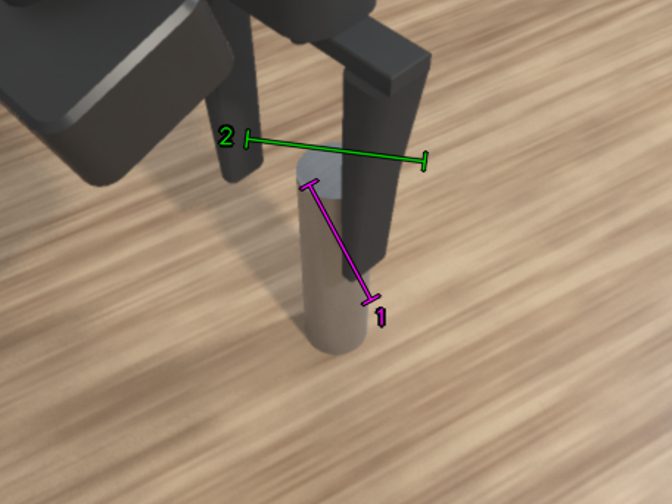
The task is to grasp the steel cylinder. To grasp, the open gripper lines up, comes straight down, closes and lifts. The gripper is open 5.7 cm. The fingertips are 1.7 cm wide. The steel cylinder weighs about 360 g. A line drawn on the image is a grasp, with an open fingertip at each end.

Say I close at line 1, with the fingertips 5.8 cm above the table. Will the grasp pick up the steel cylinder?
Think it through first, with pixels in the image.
Open fingertips: (309, 184) and (371, 299)
Way in: clear.
The fingers overlap it by 3.4 cm from their tips.
Width at the pads: 2.5 cm
Once gripped, the pads press on it head-on.
Weight: about 360 g
Center of mass: (335, 258), 0.1 cm horizontally from the middle of where it's gripped
The pads can hold that.
Answer: Yes
